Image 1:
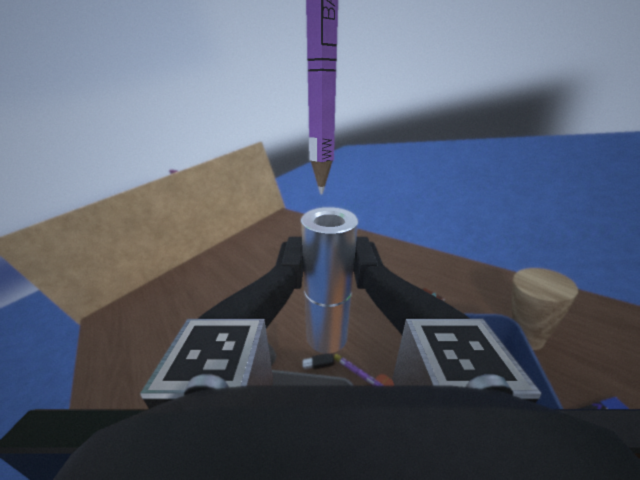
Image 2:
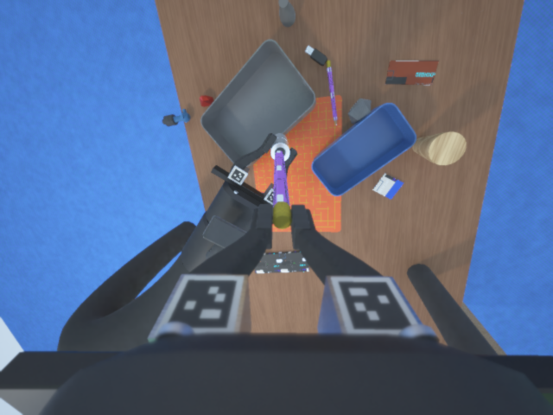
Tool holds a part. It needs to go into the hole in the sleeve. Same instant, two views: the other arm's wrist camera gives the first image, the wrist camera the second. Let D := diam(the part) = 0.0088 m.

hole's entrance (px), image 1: [329, 218]
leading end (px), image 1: [321, 193]
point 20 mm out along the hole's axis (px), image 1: [330, 160]
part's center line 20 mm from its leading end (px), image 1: [321, 130]
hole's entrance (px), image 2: [280, 152]
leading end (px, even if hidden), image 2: [279, 152]
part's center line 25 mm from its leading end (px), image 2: [279, 158]
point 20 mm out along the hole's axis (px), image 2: [280, 158]
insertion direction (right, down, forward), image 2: [0.00, -0.47, 0.88]
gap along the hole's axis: 8.5 mm
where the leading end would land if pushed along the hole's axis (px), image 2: [279, 150]
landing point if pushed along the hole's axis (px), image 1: [321, 216]
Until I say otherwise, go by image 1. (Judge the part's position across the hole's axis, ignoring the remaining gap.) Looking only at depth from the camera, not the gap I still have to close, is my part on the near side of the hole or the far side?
It's on the far side.
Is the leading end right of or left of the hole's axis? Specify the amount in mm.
left, 2.9 mm
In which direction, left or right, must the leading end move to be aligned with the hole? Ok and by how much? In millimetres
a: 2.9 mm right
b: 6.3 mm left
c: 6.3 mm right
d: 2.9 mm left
a
